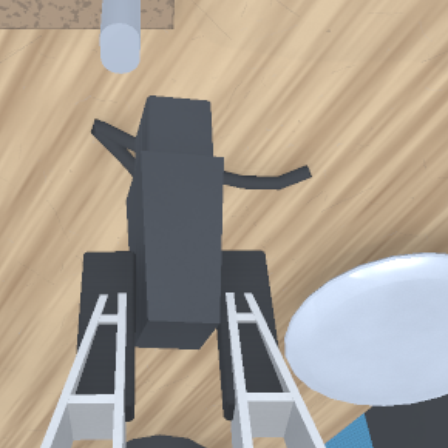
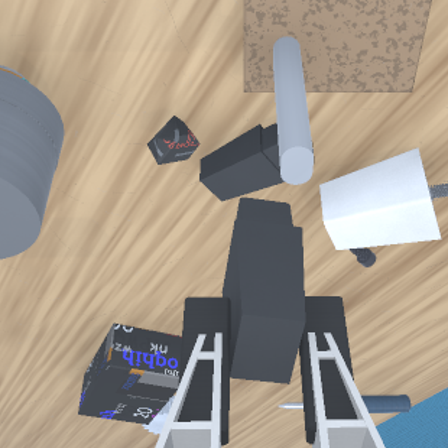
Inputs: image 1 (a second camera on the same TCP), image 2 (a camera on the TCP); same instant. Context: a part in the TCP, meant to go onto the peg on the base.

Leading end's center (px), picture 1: (171, 121)
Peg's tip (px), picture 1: (120, 49)
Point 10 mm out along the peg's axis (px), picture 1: (119, 73)
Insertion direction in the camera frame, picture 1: [-0.02, -0.69, 0.73]
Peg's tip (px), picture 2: (297, 166)
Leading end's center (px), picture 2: (259, 230)
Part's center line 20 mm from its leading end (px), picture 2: (261, 271)
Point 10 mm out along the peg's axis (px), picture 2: (299, 188)
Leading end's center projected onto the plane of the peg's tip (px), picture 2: (257, 165)
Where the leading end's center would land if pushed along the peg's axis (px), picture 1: (168, 49)
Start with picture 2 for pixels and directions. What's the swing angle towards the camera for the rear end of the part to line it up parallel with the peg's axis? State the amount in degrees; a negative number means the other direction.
-16
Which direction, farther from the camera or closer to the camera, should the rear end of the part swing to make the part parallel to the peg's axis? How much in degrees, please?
16 degrees farther
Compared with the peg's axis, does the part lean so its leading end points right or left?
Left
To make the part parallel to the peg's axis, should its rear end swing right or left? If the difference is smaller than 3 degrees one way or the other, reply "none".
none
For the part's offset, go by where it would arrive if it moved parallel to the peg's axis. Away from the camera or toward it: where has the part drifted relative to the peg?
Toward it
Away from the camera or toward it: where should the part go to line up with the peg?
Away from it
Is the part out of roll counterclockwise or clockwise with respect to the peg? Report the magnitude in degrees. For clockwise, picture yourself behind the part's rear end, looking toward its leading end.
9 degrees clockwise
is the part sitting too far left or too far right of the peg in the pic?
too far left
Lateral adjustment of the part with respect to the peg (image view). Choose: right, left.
Right
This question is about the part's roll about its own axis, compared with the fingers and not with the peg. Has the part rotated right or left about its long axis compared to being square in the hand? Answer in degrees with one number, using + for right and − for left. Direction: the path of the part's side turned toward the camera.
9
